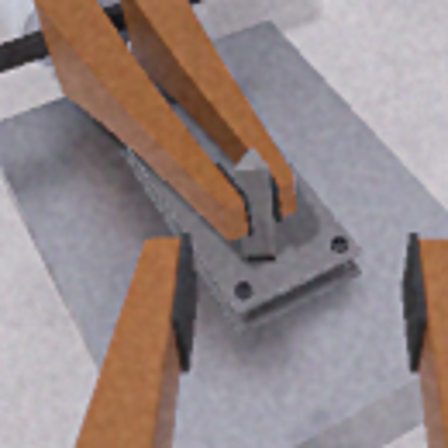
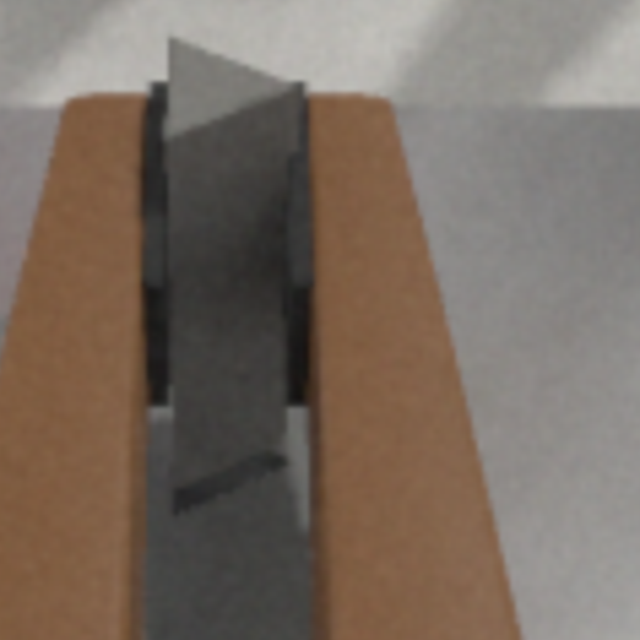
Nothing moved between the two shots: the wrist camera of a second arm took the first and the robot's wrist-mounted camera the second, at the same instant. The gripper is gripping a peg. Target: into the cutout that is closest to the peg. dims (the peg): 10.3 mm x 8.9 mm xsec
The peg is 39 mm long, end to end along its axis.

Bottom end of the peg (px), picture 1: (259, 248)
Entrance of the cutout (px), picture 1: (259, 253)
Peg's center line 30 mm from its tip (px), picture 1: (253, 183)
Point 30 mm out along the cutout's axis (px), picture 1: (254, 190)
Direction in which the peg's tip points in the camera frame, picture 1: [0.01, 0.62, 0.78]
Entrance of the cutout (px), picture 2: (213, 462)
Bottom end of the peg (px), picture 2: (212, 442)
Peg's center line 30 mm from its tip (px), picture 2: (212, 182)
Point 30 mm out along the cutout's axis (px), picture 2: (210, 208)
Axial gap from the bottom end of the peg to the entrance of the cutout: 3 mm
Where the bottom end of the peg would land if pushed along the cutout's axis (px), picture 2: (212, 462)
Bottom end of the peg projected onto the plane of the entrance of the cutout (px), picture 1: (259, 253)
